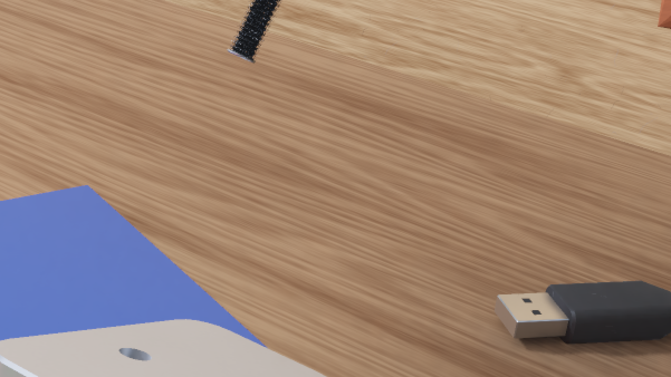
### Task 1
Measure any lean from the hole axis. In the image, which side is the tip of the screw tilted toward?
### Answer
Left
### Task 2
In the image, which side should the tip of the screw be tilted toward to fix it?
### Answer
Right
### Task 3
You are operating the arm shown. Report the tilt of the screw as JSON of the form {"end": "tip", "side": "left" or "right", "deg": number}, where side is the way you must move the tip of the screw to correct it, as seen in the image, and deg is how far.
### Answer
{"end": "tip", "side": "right", "deg": 9.9}
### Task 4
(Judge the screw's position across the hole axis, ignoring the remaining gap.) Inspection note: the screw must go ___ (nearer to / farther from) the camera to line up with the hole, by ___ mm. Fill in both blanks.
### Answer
Nearer to, 3.0 mm
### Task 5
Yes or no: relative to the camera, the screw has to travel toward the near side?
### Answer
Yes
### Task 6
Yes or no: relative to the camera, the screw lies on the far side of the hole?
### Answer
Yes
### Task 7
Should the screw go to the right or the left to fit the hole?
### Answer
It should go to the left.
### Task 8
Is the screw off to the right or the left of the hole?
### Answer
It's off to the right.
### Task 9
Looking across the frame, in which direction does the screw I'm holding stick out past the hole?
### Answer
To the right.
